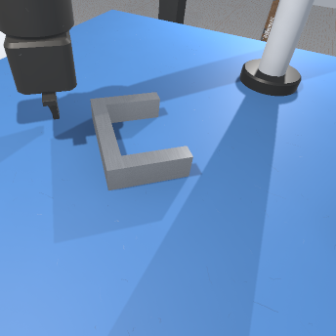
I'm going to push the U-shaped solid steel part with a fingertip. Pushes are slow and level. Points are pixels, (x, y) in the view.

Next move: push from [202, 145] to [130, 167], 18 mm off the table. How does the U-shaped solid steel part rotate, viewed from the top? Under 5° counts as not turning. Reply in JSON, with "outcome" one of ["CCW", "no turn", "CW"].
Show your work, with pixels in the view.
In the view, it goes mostly left.
The center of mass is at [125, 135].
The push's line passes below the center of mass.
Pushing left, below the center of mass, turns it clockwise.
Answer: {"outcome": "CW"}
